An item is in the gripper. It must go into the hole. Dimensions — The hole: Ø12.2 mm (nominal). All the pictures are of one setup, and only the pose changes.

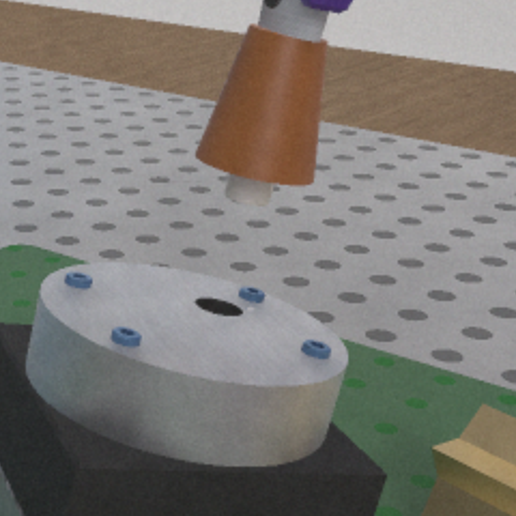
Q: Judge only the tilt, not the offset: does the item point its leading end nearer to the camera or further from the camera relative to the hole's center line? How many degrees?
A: 0°
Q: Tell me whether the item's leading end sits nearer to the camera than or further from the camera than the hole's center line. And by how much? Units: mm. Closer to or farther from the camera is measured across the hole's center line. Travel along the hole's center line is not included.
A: 0.0 mm
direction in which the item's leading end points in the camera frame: [-0.19, 0.92, 0.34]
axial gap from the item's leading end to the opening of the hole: 27.9 mm

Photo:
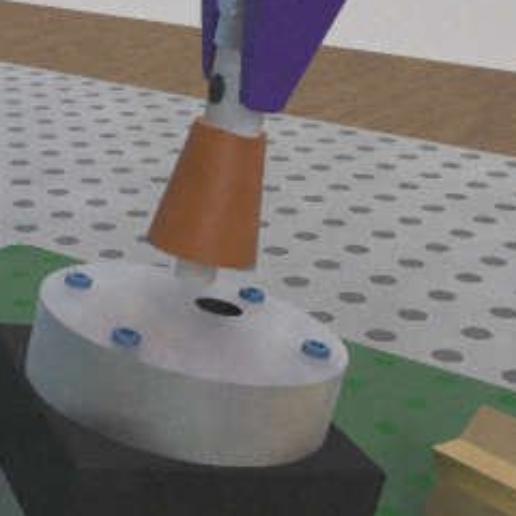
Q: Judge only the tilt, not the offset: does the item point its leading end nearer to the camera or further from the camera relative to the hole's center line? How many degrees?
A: 0°
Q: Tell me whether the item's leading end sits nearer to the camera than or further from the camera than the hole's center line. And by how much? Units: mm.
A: further, 10.4 mm
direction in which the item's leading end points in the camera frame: [-0.19, 0.92, 0.34]
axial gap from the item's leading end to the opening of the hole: 2.8 mm

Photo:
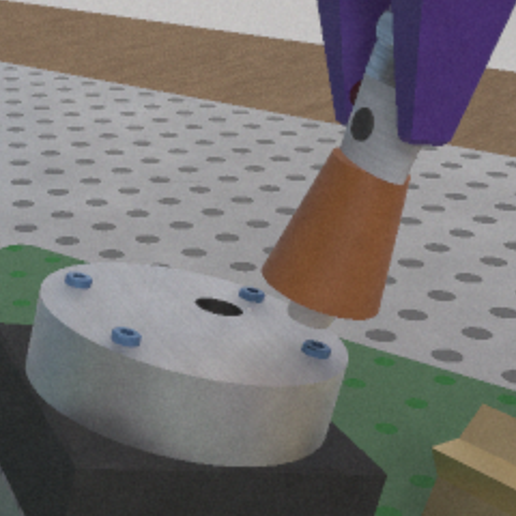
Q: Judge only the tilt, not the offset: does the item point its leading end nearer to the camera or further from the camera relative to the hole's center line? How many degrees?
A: further, 5°
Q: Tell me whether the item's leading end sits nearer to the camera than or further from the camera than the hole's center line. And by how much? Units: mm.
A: nearer, 7.9 mm
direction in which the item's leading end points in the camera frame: [-0.26, 0.86, 0.43]
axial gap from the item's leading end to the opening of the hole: 5.6 mm
